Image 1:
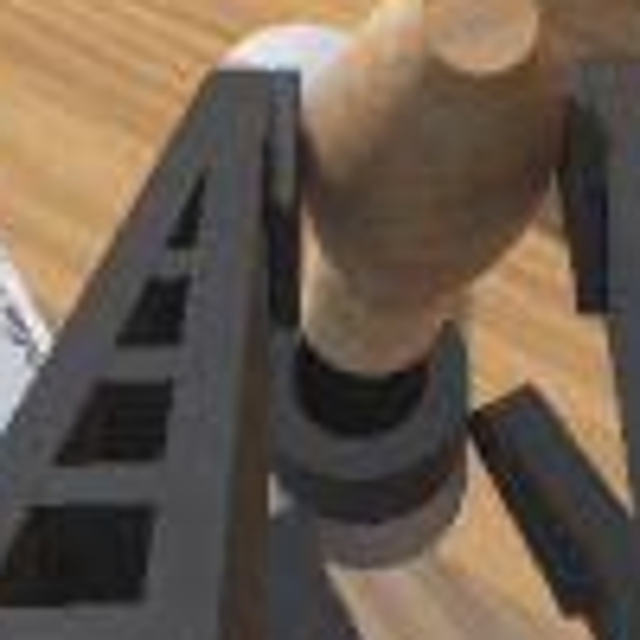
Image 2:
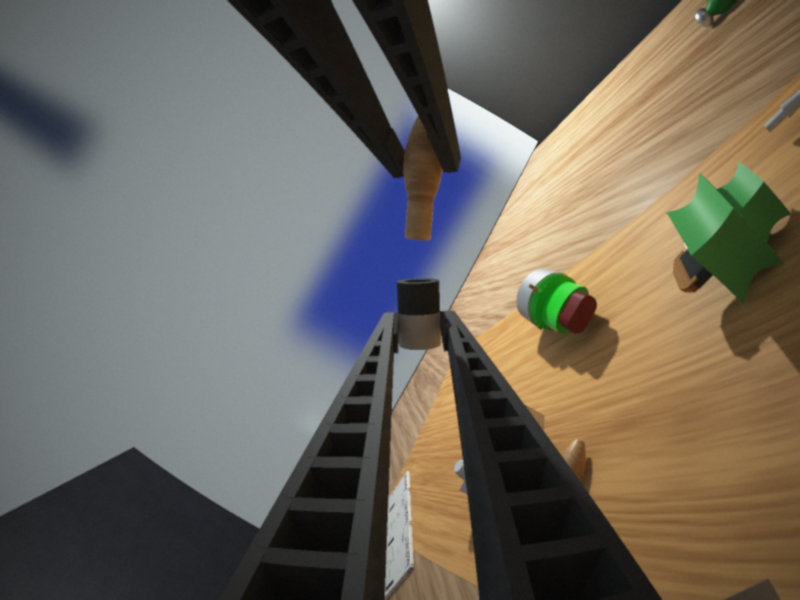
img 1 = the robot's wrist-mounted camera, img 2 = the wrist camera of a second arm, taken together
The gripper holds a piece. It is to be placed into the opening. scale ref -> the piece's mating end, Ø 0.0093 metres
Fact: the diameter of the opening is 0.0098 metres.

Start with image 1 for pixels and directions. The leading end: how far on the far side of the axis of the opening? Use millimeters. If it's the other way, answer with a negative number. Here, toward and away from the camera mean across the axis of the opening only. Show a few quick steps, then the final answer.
Image 1: leading end at (368, 309), opening at (358, 373)
Image 2: leading end at (417, 238), opening at (417, 280)
Let g be the gap along the axis, d the offset away from image 1's camera, and s the offset to the right in image 1
s ≈ 1.0 mm
In image 1 it looks 4.1 mm out along the axis: 0.34 g + 0.94 d - 0.01 s = 4.1
In image 2 it looks 15.1 mm out along the axis: 0.99 g + 0.1 d - 0.04 s = 15.1
Solving: g = 15.4 mm, d = -1.2 mm
Answer: -1.2

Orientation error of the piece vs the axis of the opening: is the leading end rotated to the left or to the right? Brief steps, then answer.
Leading end at (368, 309)
30 mm back along its center line: (436, 132)
If it were straight, that would be at (354, 113)
The difference has a component of 79.9 px to the right
At about 18.11 px/mm, that's 79.9 / 18.11 = 4.4 mm
Its tail end leans asin(4.4 / 30) = 8° that way, so its leading end points to the left
Answer: Left

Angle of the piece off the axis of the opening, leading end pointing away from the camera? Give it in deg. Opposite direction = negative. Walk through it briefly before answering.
Leading end at (368, 309)
30 mm back along its center line: (436, 132)
If it were straight, that would be at (354, 113)
The difference has a component of 22.9 px nearer to the camera
At about 16.39 px/mm, that's 22.9 / 16.39 = 1.4 mm
Its tail end leans asin(1.4 / 30) = 3° that way, so its leading end points further from the camera
Answer: 3

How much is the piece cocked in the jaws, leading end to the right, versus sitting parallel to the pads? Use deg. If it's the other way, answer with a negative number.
-9
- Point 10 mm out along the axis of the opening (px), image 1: (354, 323)
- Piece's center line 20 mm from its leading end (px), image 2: (422, 183)
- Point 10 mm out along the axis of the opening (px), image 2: (416, 253)
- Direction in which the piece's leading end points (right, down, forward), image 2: [-0.07, 0.96, 0.26]
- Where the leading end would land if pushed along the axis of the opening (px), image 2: (419, 281)
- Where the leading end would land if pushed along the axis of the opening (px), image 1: (374, 387)
